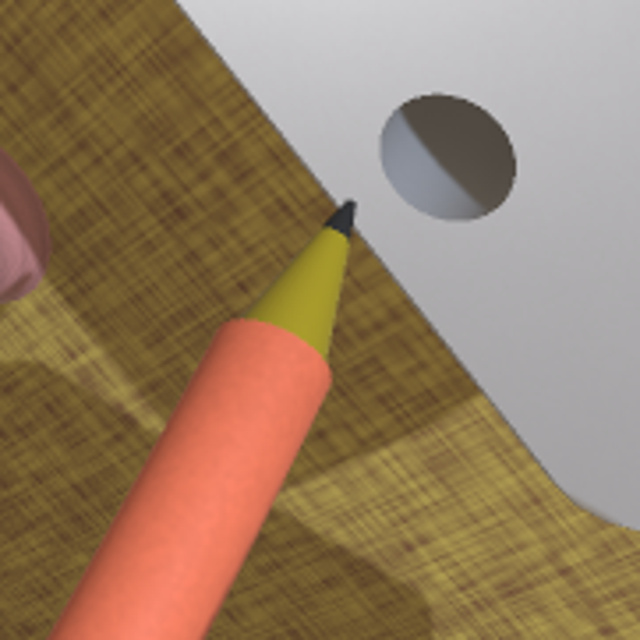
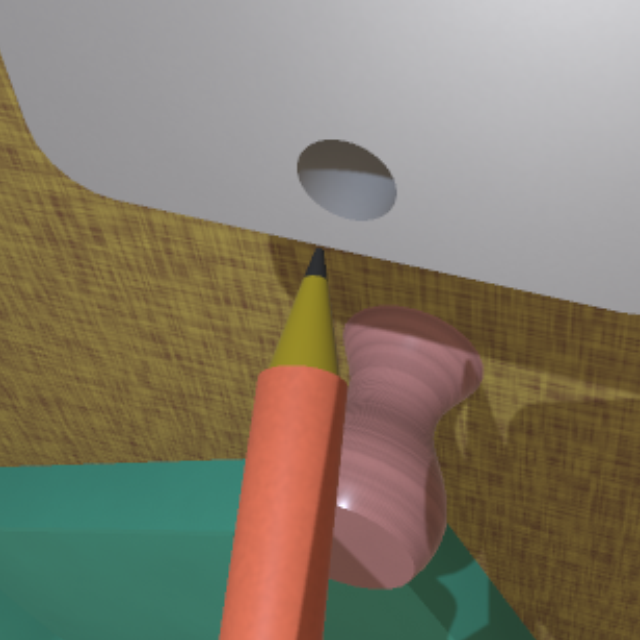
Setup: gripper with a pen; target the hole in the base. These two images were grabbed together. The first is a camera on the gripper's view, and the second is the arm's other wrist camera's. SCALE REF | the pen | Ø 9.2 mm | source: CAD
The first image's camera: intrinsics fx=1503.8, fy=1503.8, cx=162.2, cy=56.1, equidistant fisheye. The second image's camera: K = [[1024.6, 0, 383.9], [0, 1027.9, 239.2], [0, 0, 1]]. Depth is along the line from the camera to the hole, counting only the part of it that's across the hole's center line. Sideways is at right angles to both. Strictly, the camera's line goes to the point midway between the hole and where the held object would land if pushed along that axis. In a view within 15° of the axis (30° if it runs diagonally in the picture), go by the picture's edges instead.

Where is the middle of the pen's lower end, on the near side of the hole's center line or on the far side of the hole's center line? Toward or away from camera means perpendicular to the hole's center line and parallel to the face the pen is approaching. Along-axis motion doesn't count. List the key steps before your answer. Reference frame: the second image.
The second image: leading end at x=319, y=250, hole at x=346, y=181
The first image: leading end at x=351, y=203, hole at x=446, y=159
Let g be the gap along the axis, d the offset away from the second image's camera, and s the offset to the right in the second image
s ≈ 0.8 mm
In the second image it looks 7.9 mm out along the axis: 0.73 g + 0.68 d = 7.9
In the first image it looks -4.6 mm across the axis (right is positive): -0.73 d + 0.68 s = -4.6
Solving: g = 4.3 mm, d = 7.0 mm
So: Far side

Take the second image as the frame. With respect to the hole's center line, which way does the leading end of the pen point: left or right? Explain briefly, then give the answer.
Leading end at x=319, y=250
30 mm back along its center line: x=284, y=528
If it were straight, that would be at x=199, y=482
The difference has a component of 99.3 px right
At about 10.9 px/mm, that's 99.3 / 10.9 = 9.1 mm
Its rear end leans asin(9.1 / 30) = 18° that way, so its leading end points left
So: Left

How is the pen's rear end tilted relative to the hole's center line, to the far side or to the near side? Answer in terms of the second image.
Far side
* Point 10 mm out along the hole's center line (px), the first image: x=407, y=222
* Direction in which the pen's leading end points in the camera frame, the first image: [0.43, -0.68, 0.60]
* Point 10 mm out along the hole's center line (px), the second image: x=312, y=246
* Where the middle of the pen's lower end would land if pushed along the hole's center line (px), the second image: x=333, y=223
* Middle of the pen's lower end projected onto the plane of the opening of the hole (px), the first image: x=369, y=177

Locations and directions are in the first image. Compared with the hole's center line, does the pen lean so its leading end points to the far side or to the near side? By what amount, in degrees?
18 deg to the near side
